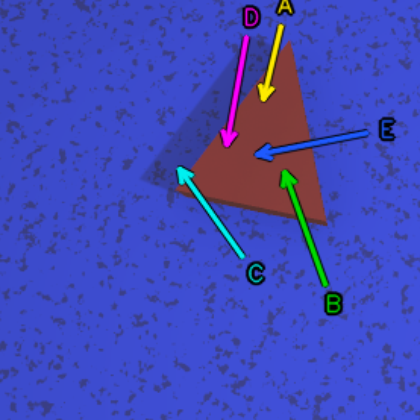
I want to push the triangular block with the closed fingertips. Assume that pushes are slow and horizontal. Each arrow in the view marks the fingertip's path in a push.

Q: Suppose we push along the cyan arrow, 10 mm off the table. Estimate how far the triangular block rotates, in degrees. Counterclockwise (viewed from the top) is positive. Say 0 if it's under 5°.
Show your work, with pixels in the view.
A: The push goes from [242, 256] to [179, 169].
In the view, it goes mostly up.
The center of mass is at [266, 153].
The push's line passes left of the center of mass.
Pushing up, left of the center of mass, turns it clockwise.
Answer: -33
